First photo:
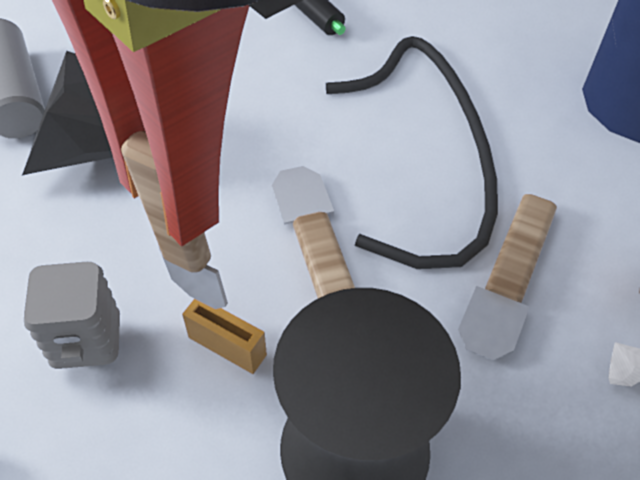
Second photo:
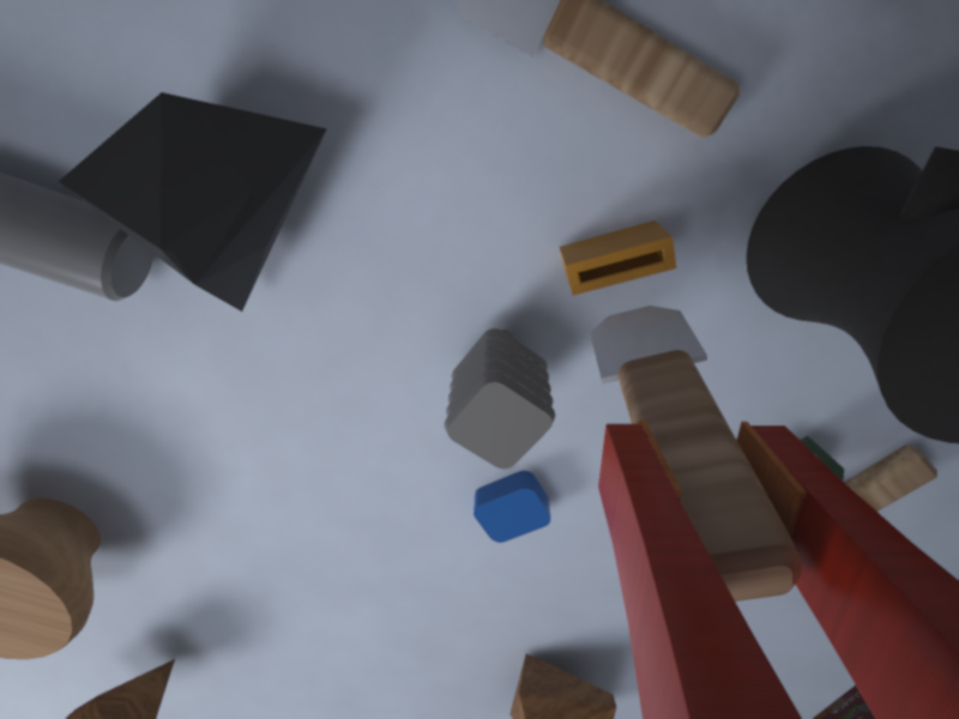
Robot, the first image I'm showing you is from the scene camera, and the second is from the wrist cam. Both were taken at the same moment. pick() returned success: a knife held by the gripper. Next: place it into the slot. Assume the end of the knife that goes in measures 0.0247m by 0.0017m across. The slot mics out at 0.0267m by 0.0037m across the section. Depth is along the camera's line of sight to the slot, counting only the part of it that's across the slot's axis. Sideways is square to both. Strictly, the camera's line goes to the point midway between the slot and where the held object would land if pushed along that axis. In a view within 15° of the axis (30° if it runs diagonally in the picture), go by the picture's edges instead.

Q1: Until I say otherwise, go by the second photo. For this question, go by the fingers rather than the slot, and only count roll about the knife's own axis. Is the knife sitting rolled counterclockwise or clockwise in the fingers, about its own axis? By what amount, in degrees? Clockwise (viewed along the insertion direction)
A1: counterclockwise, 18°
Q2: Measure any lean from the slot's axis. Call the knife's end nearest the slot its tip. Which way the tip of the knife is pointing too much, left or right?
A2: It points too much to the right.
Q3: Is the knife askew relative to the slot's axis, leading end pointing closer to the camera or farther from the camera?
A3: closer
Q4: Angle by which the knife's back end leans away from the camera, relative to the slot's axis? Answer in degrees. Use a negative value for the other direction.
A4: 2
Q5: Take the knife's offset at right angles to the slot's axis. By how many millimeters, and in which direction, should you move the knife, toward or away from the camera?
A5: 4 mm toward the camera
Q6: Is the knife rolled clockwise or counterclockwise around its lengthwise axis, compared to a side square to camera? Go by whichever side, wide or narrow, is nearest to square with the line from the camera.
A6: clockwise
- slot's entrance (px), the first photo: (222, 322)
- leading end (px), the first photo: (202, 301)
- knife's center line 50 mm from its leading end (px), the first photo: (177, 227)
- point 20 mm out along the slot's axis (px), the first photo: (218, 297)
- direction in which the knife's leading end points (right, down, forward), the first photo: [0.04, 0.55, 0.83]
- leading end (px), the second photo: (629, 311)
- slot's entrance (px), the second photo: (621, 267)
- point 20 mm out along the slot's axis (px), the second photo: (635, 289)
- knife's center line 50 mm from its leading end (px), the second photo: (673, 416)
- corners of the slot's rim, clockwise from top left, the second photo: (578, 272), (662, 250), (664, 261), (581, 283)
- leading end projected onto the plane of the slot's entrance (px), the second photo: (614, 285)
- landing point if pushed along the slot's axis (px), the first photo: (209, 329)
